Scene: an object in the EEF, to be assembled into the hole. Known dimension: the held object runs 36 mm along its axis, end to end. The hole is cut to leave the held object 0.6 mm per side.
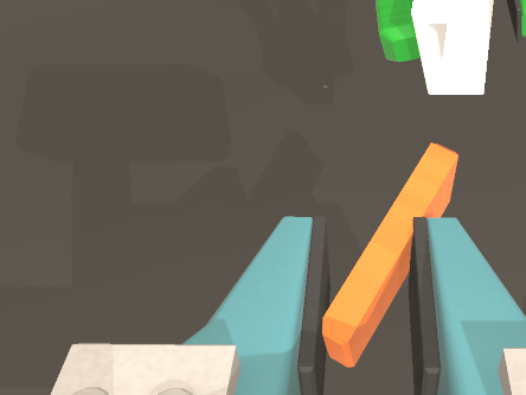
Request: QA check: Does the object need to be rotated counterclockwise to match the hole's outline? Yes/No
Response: Yes

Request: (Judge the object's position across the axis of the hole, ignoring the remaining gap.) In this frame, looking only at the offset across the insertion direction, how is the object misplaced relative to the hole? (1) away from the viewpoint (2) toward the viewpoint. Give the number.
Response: 1

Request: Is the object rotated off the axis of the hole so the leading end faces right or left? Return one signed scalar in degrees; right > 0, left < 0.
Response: +20

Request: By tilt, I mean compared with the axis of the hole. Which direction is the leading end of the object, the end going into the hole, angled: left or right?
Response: right

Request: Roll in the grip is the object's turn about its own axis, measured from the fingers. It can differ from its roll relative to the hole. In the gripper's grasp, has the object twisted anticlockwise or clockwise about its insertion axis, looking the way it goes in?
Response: Anticlockwise

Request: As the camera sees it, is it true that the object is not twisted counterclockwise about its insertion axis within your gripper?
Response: No

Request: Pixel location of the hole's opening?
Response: [449, 58]

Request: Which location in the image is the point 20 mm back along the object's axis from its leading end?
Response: [386, 265]

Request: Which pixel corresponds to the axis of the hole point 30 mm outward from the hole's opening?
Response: [428, 209]

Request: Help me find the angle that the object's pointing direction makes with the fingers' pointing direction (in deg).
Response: 37°

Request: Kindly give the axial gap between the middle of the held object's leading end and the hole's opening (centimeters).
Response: 1.95 cm

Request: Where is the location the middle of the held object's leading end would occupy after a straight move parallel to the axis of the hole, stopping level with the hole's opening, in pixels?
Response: [455, 79]
